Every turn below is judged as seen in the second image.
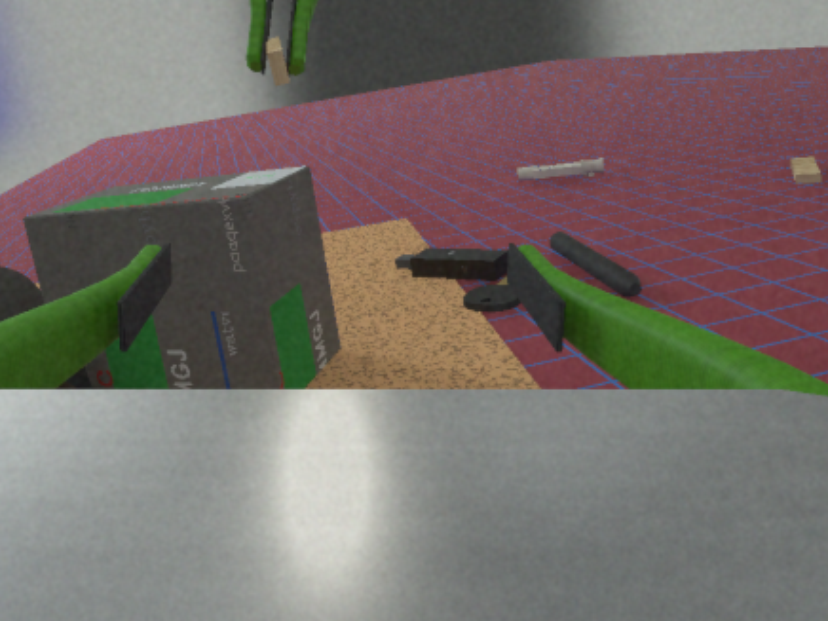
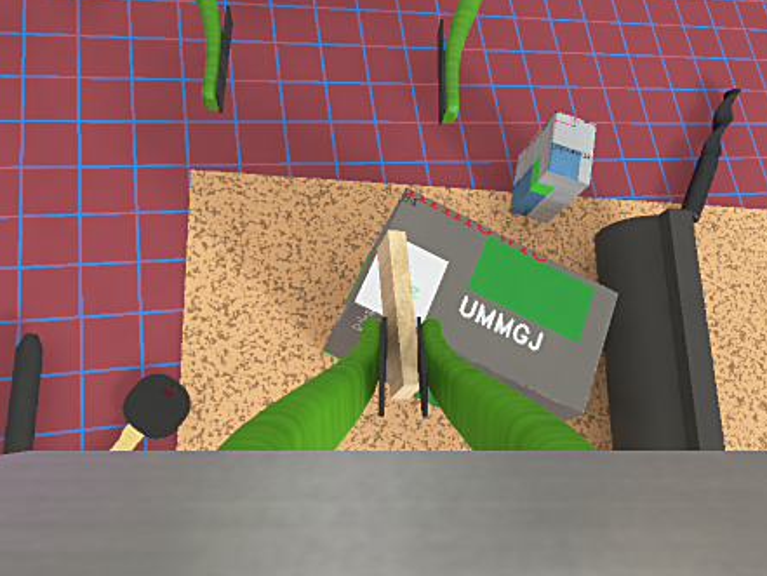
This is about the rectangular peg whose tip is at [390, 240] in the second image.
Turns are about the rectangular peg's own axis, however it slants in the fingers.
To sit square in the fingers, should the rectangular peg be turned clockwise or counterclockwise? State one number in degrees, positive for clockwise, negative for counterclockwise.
-18
